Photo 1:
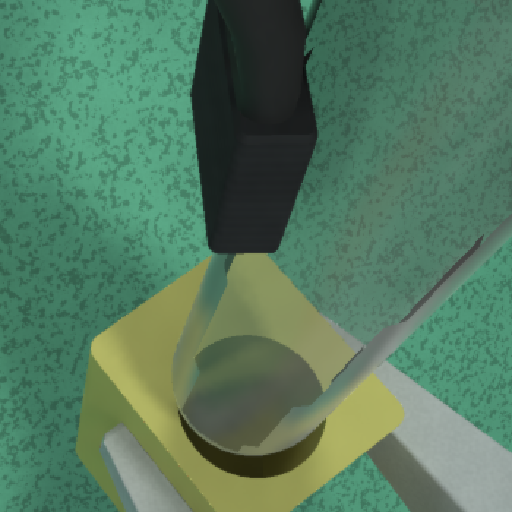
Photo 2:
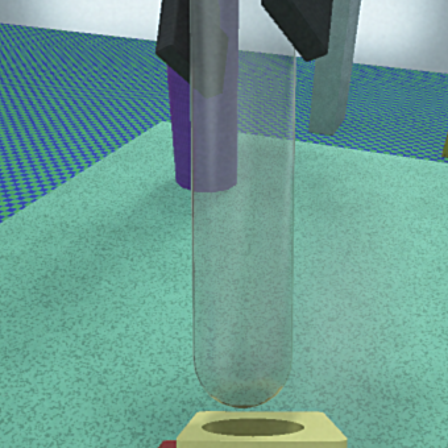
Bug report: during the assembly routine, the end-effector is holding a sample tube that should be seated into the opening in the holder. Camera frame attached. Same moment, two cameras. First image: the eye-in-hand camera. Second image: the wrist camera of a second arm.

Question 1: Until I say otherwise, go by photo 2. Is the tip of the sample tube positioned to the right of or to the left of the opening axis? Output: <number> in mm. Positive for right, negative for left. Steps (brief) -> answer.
Tip at (242, 406), opening at (253, 426)
Gap along the axis ≈ 4.7 mm
Pushed straight in, it lands at (242, 425)
Its miss has a component of 10.4 px left
Scale that way ≈ 3.95 px/mm
Offset = 10.4 / 3.95 = 2.6 mm
=> -2.6
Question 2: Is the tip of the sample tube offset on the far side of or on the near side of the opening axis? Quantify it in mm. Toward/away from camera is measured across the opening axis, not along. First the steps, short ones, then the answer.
Photo 2: tip at (242, 406), opening at (253, 426)
Photo 1: tip at (237, 397), opening at (251, 404)
Let g be the gap along the axis, d the offset away from photo 2's camera, and s the offset to the right in photo 2
s ≈ -2.6 mm
In photo 2 it looks 5.0 mm out along the axis: 0.98 g + 0.17 d = 5.0
In photo 1 it looks -2.7 mm across the axis (right is positive): -0.97 d + 0.26 s = -2.7
Solving: g = 4.7 mm, d = 2.1 mm
=> 2.1 mm to the far side
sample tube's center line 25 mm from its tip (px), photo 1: (267, 350)
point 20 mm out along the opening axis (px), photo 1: (276, 370)
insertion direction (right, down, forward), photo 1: [0.02, 0.37, 0.93]
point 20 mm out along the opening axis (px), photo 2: (253, 346)
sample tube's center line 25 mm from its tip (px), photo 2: (242, 307)
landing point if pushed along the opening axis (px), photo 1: (232, 404)
